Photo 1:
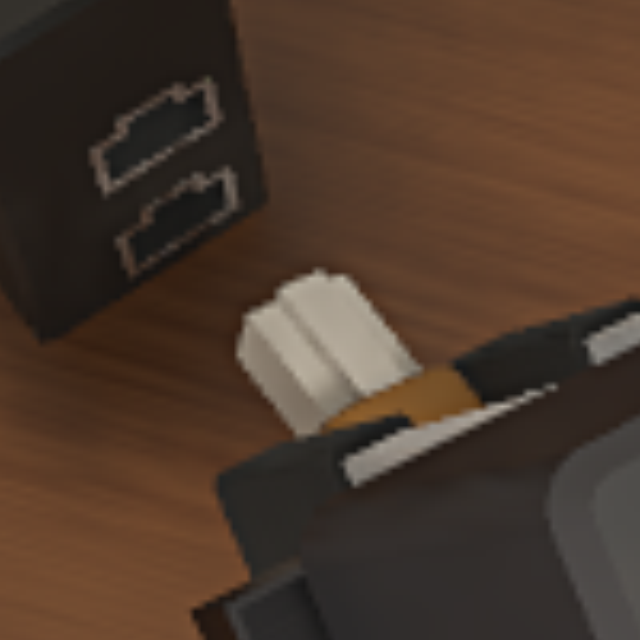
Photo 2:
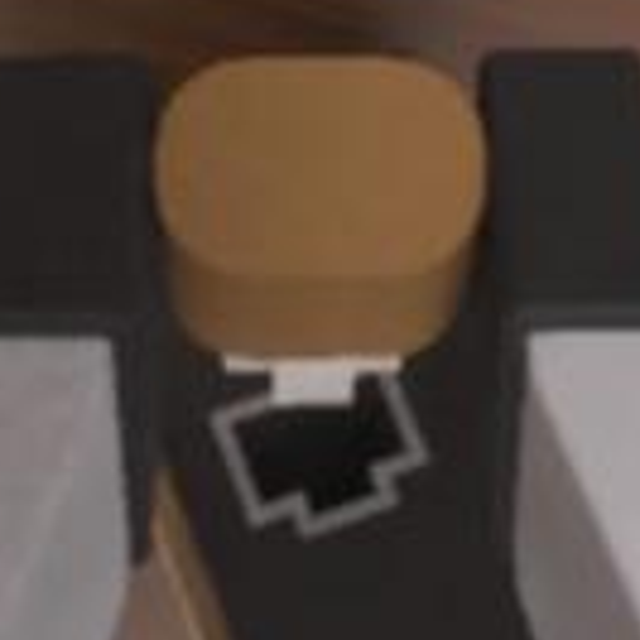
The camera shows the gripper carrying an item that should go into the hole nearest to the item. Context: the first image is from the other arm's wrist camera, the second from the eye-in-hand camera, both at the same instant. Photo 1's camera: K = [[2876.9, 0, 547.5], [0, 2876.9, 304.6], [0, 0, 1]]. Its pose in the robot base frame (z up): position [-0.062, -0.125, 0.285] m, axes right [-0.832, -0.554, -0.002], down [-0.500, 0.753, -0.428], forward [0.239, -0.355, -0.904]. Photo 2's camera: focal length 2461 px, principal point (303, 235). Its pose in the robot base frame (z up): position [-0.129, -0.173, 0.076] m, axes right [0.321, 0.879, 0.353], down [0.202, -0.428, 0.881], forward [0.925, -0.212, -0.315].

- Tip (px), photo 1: (288, 312)
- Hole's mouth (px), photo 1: (156, 135)
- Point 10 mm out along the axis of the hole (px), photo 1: (212, 206)
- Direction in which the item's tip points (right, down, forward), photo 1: [-0.59, -0.71, 0.38]
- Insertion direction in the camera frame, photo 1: [-0.60, -0.72, 0.34]
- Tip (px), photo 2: (311, 324)
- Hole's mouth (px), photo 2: (319, 437)
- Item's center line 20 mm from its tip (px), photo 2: (316, 236)
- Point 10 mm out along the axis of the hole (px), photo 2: (318, 402)
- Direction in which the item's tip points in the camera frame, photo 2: [-0.01, 0.30, 0.95]
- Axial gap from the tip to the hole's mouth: 23 mm
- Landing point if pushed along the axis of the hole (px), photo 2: (313, 416)
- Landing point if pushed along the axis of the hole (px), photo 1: (157, 145)

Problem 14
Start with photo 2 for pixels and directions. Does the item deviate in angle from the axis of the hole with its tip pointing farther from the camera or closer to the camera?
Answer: Farther

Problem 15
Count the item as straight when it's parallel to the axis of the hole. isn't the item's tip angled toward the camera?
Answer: no

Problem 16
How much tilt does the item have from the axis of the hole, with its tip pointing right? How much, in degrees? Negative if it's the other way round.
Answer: -1

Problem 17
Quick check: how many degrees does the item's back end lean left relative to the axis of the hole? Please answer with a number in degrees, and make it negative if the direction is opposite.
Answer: -1

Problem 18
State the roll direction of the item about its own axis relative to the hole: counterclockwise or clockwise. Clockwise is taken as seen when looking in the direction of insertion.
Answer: Clockwise

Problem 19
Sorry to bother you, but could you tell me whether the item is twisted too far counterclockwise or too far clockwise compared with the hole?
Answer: Clockwise

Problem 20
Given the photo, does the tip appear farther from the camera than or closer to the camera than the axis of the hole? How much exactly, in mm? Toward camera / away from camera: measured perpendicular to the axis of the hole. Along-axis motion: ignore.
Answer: 2 mm farther

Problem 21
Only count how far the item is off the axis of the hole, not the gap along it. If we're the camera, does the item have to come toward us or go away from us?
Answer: toward us
